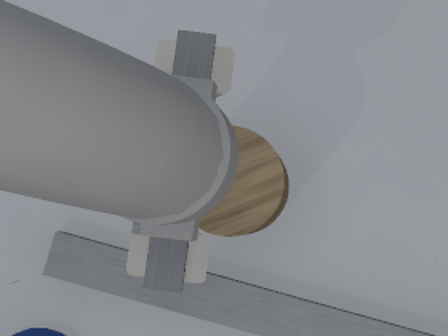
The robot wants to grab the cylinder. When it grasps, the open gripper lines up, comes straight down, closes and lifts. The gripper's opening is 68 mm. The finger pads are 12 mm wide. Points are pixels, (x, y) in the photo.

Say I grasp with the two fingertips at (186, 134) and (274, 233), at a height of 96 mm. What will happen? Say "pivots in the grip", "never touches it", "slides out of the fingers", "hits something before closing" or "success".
never touches it
